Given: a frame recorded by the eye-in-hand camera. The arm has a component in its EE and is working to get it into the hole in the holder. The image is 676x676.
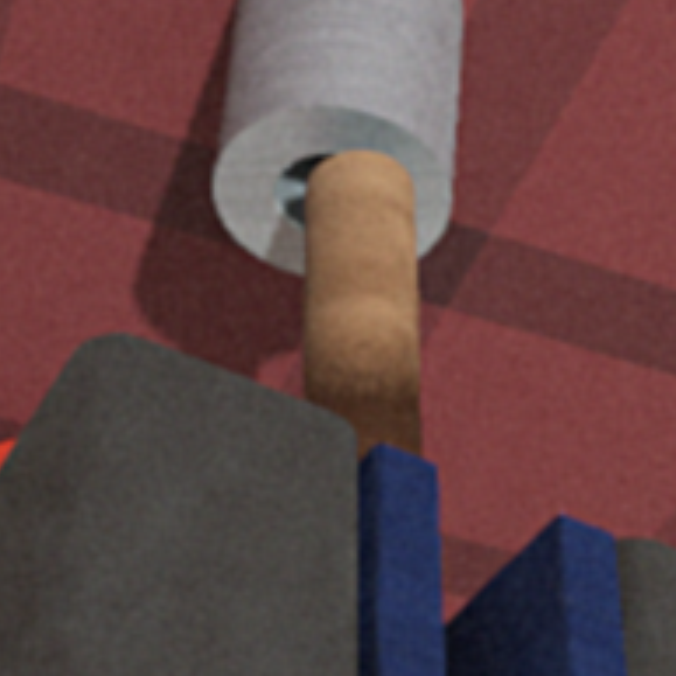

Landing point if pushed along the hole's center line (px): (362, 159)
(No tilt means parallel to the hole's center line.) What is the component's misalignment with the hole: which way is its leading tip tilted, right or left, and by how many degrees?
Left, 4 degrees
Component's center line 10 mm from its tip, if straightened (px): (342, 378)
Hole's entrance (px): (332, 197)
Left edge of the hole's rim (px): (276, 191)
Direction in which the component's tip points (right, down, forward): [0.00, -0.86, 0.52]
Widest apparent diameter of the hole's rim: 111 px
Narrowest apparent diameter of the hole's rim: 80 px
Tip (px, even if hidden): (359, 184)
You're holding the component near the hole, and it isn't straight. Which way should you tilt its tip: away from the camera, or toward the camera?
toward
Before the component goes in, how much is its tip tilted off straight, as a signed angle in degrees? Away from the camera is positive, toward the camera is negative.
+5°
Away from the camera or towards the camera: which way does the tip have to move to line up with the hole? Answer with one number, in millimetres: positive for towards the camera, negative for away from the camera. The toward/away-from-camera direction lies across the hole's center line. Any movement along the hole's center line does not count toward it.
-2
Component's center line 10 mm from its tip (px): (361, 365)
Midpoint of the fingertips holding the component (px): (341, 643)
